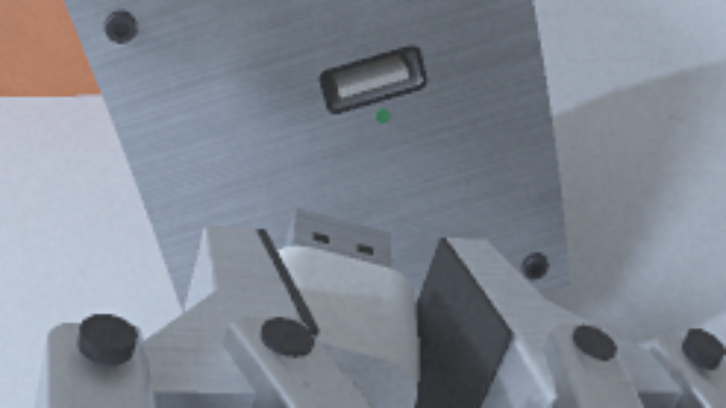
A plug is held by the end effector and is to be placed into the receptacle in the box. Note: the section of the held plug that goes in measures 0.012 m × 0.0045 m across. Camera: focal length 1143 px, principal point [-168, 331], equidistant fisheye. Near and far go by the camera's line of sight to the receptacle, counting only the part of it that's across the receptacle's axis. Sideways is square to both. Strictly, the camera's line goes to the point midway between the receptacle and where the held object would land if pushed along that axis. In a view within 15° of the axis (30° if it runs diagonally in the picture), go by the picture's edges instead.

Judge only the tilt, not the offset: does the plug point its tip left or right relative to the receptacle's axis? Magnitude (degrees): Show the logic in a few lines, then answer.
Tip at [338, 235]
20 mm back along its center line: [335, 331]
If it were straight, that would be at [371, 338]
The difference has a component of 30.6 px left
At about 9.34 px/mm, that's 30.6 / 9.34 = 3.3 mm
Its tail end leans asin(3.3 / 20) = 9° that way, so its tip points right
So: 9° right
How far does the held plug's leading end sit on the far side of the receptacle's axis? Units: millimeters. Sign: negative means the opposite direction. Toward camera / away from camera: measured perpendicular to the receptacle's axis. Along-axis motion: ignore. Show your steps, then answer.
Tip at [338, 235], receptacle at [373, 80]
Gap along the axis ≈ 19.5 mm
Pushed straight in, it lands at [310, 156]
Its miss has a component of 43.9 px away from the camera
Scale that way ≈ 6.73 px/mm
Offset = 43.9 / 6.73 = 6.5 mm
So: 6.5
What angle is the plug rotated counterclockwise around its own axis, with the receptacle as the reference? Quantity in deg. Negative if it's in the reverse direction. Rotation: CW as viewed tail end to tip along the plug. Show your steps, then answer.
Across its tip, its midline runs from [290, 222] to [385, 247]
Matched to the receptacle, that would run from [290, 243] to [386, 226]
So it's rolled about 28° clockwise
So: -28
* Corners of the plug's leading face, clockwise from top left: [294, 206], [390, 231], [380, 263], [285, 238]
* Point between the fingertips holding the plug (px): [326, 321]
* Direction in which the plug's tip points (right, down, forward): [0.37, -0.57, 0.73]
